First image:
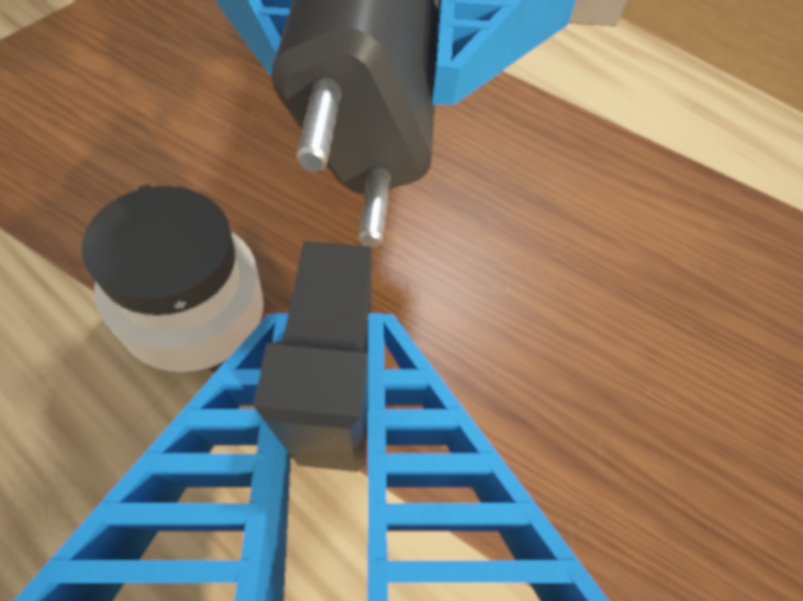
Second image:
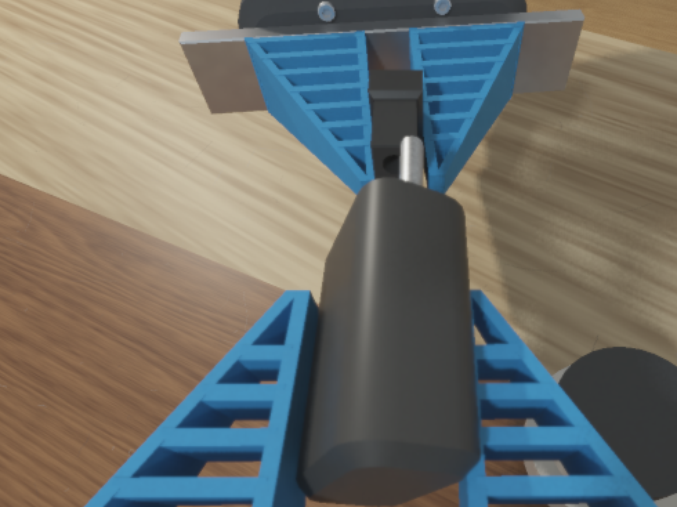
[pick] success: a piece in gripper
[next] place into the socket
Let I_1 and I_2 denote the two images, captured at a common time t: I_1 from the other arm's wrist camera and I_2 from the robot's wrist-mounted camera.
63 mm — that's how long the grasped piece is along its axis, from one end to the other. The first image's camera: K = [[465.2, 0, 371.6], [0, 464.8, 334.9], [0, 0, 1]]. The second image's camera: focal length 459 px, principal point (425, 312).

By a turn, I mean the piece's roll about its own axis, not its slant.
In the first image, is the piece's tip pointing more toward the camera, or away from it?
Toward
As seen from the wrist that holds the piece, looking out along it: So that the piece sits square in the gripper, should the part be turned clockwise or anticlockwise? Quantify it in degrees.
26° anticlockwise
